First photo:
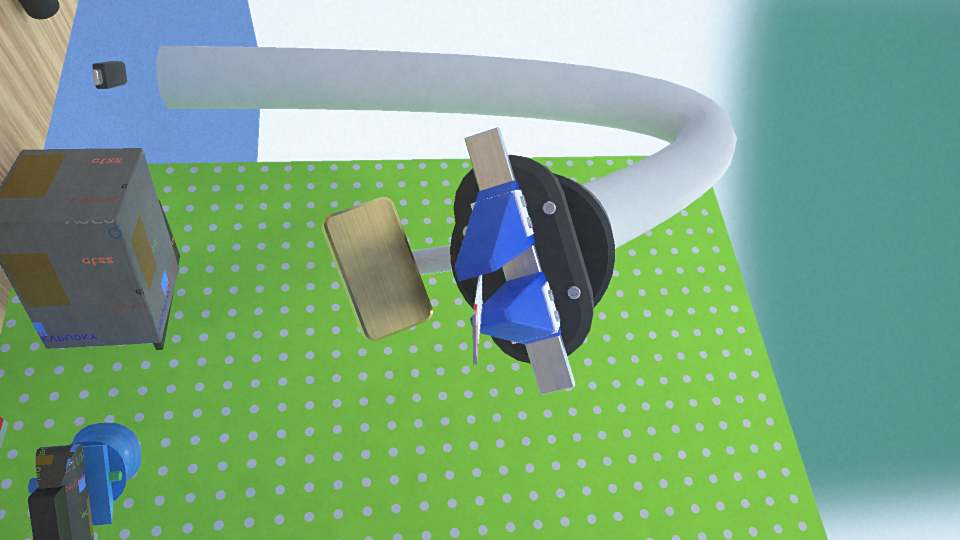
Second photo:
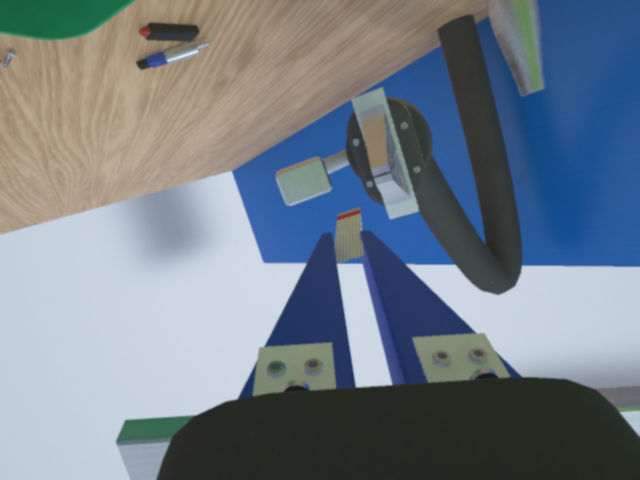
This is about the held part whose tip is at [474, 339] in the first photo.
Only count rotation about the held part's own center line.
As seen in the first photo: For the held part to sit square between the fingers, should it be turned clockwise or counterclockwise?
Counterclockwise
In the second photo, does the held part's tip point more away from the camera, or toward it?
Away
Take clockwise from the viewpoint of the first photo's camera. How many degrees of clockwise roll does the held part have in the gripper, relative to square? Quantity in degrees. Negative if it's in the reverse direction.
16
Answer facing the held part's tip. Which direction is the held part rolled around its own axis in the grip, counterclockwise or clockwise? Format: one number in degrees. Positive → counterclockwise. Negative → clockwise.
-16
